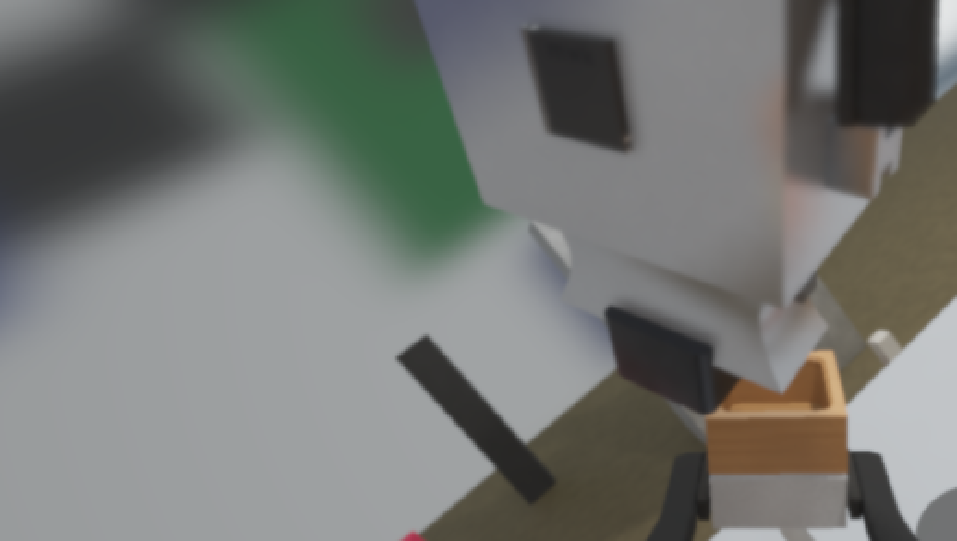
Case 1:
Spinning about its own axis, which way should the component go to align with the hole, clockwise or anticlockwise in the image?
It should go anticlockwise.
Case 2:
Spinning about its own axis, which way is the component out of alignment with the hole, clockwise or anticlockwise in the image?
It's out clockwise.
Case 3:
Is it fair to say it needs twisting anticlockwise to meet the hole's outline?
Yes
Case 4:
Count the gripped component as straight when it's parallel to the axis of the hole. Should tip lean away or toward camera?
toward
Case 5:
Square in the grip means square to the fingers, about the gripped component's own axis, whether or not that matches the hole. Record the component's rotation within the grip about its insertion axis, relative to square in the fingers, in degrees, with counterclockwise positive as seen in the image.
+15°
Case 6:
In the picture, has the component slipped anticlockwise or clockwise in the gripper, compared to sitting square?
anticlockwise
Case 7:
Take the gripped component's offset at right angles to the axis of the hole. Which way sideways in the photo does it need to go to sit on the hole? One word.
right
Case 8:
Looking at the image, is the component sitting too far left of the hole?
Yes
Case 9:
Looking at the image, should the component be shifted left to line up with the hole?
No
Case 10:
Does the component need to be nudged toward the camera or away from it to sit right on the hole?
Away from it
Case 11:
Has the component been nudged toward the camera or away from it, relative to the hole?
Toward it
